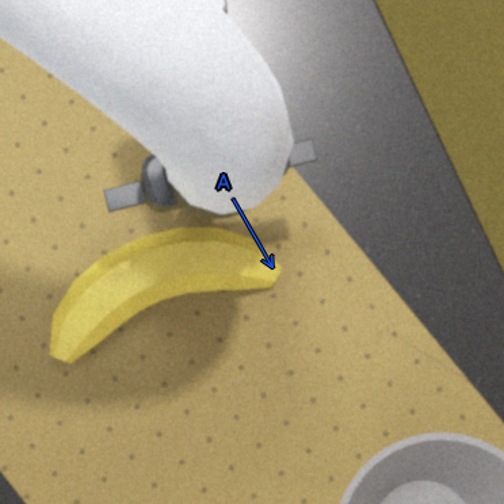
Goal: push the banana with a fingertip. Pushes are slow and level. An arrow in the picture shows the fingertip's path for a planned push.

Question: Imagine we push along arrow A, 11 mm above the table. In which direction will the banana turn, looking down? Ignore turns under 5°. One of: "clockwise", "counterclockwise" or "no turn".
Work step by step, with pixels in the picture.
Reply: The push goes from (233, 199) to (272, 267).
In the picture, it goes mostly down.
The center of mass is at (154, 279).
The push's line passes right of the center of mass.
Pushing down, right of the center of mass, turns it clockwise.
Answer: clockwise
